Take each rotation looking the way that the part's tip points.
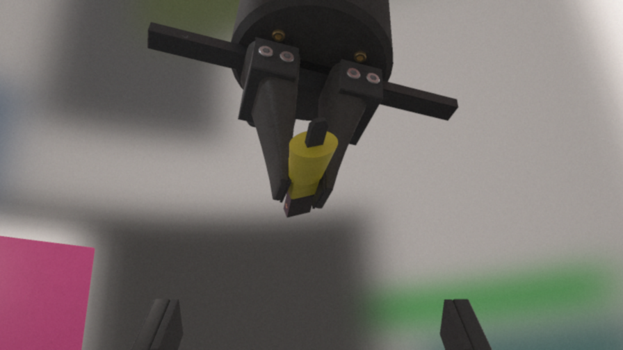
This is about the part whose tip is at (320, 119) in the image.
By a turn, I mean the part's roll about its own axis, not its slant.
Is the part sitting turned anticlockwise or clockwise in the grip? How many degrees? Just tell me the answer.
23° clockwise
